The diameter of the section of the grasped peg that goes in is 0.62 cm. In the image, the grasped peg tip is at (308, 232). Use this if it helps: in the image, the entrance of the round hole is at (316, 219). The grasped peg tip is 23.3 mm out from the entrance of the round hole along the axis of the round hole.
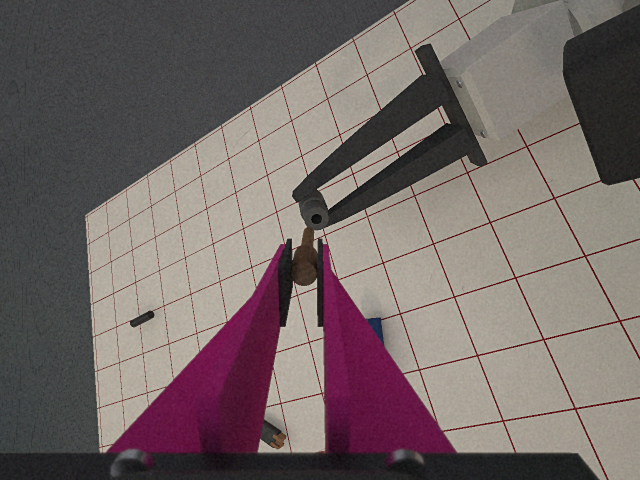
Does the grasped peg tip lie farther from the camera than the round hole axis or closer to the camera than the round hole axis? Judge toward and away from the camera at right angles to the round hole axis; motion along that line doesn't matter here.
Closer
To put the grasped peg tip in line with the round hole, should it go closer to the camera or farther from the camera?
Farther
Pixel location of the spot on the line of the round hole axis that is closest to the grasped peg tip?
(320, 232)
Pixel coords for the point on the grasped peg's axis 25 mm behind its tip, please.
(307, 244)
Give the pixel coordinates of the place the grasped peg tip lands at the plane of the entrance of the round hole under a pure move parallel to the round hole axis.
(305, 218)
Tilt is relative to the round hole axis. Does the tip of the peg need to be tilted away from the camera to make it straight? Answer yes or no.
no
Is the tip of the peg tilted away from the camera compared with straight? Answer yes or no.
yes
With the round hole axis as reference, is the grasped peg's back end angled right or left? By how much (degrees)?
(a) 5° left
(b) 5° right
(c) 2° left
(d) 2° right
a
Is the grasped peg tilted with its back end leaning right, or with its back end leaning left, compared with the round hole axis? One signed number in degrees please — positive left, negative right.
5
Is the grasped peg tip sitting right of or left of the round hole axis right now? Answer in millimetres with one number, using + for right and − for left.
-6.6
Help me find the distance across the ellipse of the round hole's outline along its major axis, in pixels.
11
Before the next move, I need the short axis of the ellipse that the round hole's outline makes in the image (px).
10
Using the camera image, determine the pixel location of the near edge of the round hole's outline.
(315, 214)
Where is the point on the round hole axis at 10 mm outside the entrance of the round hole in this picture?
(318, 224)
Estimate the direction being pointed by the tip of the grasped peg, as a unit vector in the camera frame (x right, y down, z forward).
[0.00, -0.27, 0.96]
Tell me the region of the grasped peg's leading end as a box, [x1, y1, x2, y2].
[303, 227, 314, 237]
